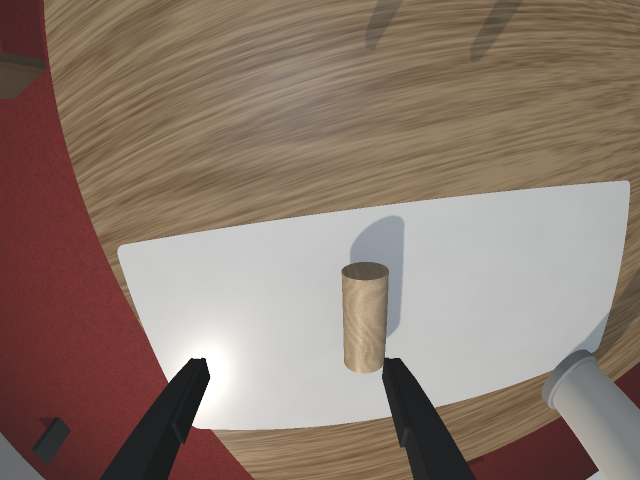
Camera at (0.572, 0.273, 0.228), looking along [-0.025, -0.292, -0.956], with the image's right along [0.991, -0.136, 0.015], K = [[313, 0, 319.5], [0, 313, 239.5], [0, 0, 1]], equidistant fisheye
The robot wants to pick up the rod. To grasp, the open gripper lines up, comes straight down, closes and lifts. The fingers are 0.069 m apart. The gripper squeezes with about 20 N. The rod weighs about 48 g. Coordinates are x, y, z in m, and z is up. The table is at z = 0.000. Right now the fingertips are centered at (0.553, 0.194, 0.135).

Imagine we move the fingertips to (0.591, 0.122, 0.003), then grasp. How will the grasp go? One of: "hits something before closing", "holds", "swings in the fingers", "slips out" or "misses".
holds

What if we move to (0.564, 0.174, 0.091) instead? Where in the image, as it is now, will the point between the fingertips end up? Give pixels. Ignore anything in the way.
(325, 343)

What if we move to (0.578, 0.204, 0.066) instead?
(342, 270)
